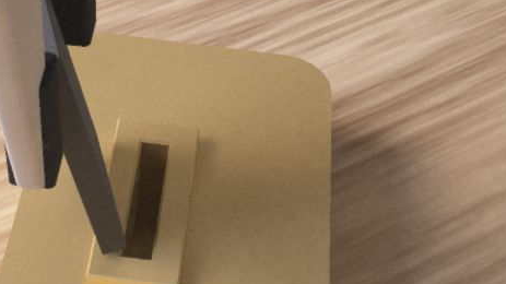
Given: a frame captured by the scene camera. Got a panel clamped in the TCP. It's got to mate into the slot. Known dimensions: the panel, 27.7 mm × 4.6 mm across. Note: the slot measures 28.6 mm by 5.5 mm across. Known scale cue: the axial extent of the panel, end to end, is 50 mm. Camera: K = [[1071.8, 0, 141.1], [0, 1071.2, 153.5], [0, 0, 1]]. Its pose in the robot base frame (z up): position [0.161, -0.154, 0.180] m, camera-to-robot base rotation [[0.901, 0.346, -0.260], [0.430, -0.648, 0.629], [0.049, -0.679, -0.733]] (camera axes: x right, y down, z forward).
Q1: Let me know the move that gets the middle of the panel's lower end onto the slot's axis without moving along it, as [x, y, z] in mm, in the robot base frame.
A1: [7.8, 4.0, 0.0]
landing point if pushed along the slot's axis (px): [99, 196]
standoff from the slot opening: 1.0 mm
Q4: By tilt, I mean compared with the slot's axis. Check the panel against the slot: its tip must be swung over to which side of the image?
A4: Left
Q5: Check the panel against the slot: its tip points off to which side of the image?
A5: Right
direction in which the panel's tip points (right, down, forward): [0.18, 0.61, 0.77]
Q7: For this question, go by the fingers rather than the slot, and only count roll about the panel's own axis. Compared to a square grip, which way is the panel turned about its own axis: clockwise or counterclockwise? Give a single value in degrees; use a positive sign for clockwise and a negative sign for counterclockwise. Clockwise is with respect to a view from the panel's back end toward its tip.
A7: -19
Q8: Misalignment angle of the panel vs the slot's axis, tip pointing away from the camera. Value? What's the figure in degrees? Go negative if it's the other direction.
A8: 5
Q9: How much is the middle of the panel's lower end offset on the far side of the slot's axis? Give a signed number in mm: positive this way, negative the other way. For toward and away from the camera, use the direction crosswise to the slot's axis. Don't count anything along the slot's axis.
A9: -0.6
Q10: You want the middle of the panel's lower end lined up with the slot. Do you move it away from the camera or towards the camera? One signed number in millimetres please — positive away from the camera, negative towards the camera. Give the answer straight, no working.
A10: 0.6
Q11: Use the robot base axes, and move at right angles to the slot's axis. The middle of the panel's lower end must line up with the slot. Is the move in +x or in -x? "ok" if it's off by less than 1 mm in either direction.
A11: +x
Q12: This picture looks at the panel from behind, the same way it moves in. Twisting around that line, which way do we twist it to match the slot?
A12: Clockwise.
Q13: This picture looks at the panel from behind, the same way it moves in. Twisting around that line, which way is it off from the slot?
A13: Counterclockwise.
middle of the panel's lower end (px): [99, 192]
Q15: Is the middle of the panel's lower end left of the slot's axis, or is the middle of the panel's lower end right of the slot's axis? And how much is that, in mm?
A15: left, 8.7 mm
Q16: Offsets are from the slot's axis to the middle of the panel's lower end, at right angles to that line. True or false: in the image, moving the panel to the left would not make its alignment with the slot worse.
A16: False
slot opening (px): [146, 196]
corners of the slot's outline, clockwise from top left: [141, 140], [169, 143], [151, 258], [121, 254]
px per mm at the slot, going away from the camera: 4.0
